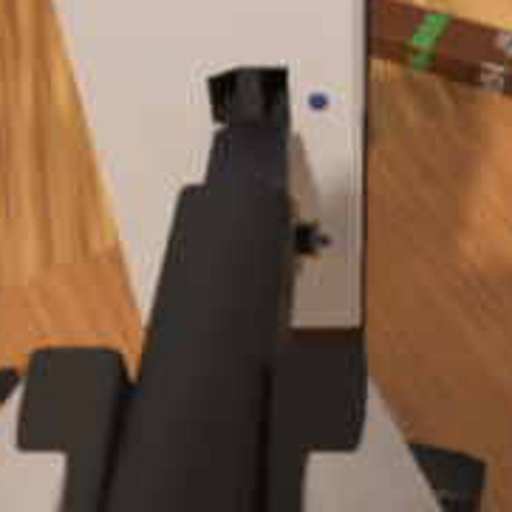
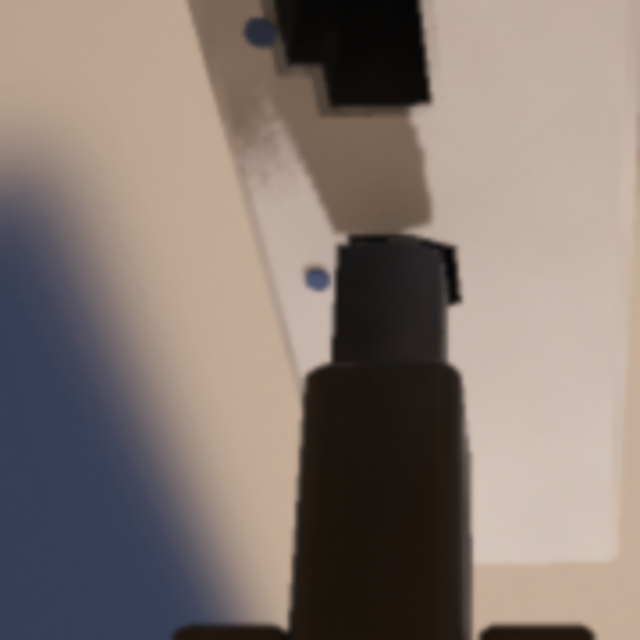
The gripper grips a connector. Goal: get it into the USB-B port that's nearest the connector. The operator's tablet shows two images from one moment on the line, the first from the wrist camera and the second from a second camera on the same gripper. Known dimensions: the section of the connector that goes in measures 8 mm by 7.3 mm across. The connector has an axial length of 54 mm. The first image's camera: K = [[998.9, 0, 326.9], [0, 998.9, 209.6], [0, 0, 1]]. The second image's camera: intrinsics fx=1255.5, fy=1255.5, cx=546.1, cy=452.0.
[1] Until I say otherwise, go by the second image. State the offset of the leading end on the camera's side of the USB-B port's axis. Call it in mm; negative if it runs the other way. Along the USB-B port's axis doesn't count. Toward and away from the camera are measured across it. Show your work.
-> The second image: leading end at (394, 275), USB-B port at (406, 276)
The first image: leading end at (253, 151), USB-B port at (249, 100)
Let g be the gap along the axis, d the offset away from the second image's camera, and s the offset to the right in the second image
s ≈ -0.9 mm
In the second image it looks 0.0 mm out along the axis: 0.71 g + 0.7 d = 0.0
In the first image it looks 5.1 mm out along the axis: 0.68 g - 0.73 d - 0.02 s = 5.1
Solving: g = 3.6 mm, d = -3.6 mm
Answer: 3.6
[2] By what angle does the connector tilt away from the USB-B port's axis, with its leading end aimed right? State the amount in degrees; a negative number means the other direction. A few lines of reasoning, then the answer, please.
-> Leading end at (394, 275)
20 mm back along its center line: (389, 517)
If it were straight, that would be at (375, 501)
The difference has a component of 15.5 px right
At about 15.76 px/mm, that's 15.5 / 15.76 = 1.0 mm
Its back end leans asin(1.0 / 20) = 3° that way, so its leading end points left
Answer: -3
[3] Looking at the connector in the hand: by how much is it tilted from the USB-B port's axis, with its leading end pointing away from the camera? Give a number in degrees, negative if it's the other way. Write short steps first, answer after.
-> Leading end at (394, 275)
20 mm back along its center line: (389, 517)
If it were straight, that would be at (375, 501)
The difference has a component of 17.0 px away from the camera
At about 8.76 px/mm, that's 17.0 / 8.76 = 1.9 mm
Its back end leans asin(1.9 / 20) = 5° that way, so its leading end points toward the camera
Answer: -5
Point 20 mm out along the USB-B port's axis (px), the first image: (234, 257)
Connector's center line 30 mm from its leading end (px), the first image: (213, 395)
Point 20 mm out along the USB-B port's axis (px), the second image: (390, 489)
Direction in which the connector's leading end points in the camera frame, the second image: [-0.05, -0.86, 0.51]
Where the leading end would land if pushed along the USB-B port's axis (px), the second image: (397, 241)
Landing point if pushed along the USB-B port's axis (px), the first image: (255, 127)
